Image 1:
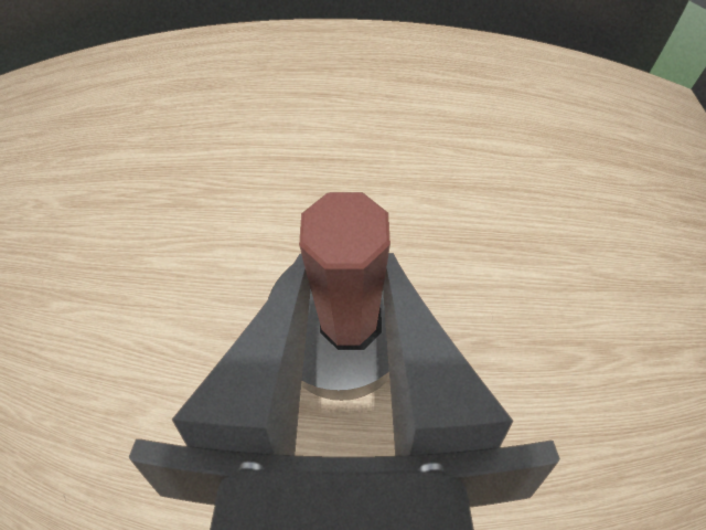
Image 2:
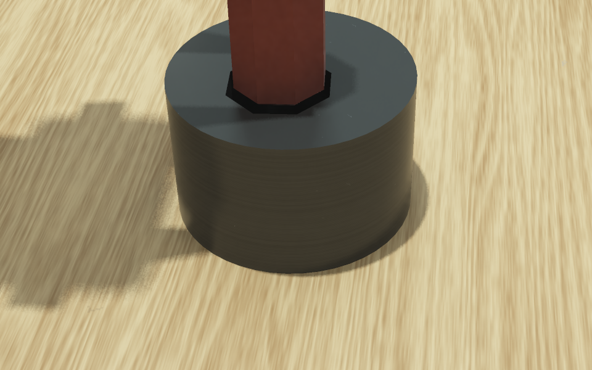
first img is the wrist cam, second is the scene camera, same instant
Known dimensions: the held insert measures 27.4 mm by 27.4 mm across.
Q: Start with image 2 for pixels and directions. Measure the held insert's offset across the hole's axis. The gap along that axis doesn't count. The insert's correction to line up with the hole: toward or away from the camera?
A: Toward

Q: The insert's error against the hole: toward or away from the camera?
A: Away
